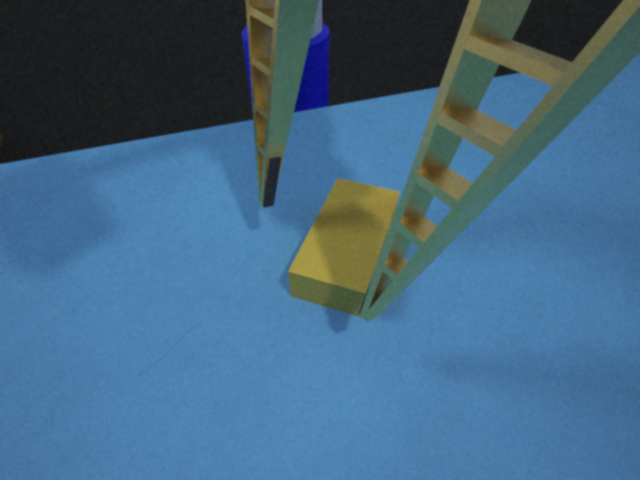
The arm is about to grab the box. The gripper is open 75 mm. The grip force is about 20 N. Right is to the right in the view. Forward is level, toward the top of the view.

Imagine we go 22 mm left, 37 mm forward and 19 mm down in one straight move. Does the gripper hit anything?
Yes
